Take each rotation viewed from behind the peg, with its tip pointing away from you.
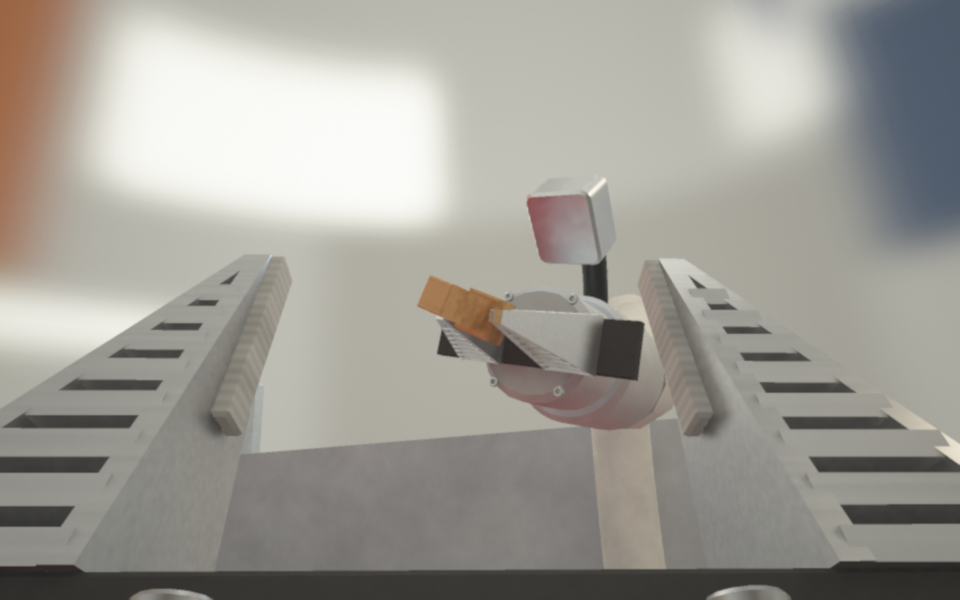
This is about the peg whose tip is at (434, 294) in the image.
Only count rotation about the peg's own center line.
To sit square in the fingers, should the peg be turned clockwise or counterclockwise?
Clockwise
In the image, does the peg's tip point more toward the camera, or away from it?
Toward
